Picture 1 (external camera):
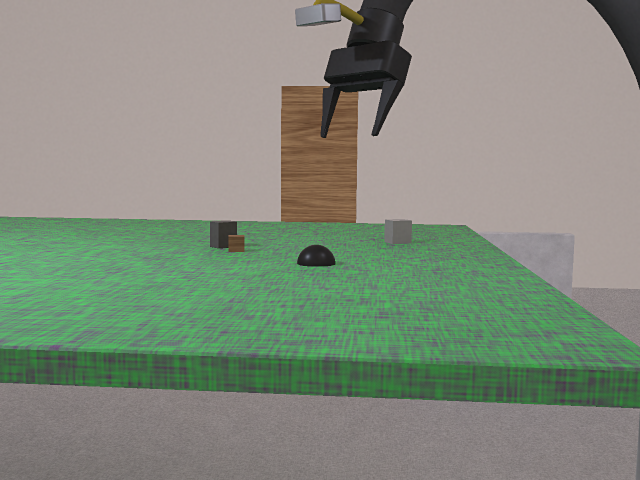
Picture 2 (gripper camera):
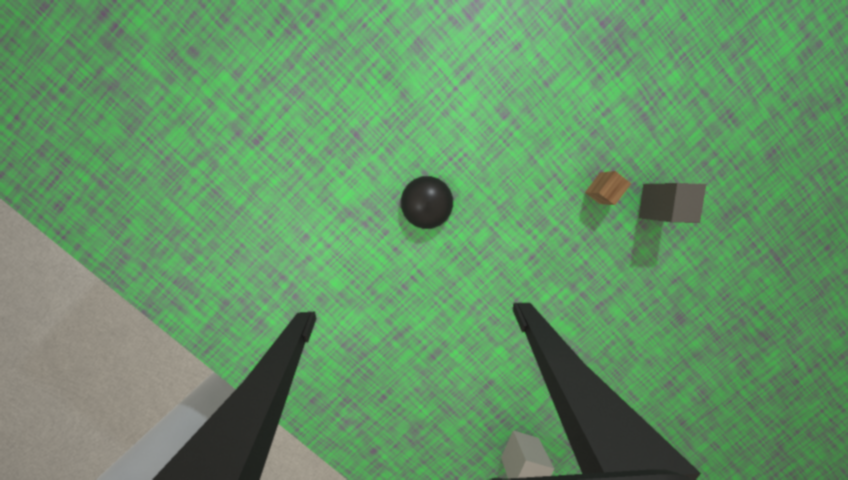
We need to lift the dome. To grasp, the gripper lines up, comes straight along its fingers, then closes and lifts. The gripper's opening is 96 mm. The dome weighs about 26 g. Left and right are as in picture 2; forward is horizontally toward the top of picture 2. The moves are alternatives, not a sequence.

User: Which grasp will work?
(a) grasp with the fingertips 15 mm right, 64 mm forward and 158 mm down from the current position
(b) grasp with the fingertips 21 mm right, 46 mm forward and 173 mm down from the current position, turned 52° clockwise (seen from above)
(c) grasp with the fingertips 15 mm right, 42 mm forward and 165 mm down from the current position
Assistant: (b)
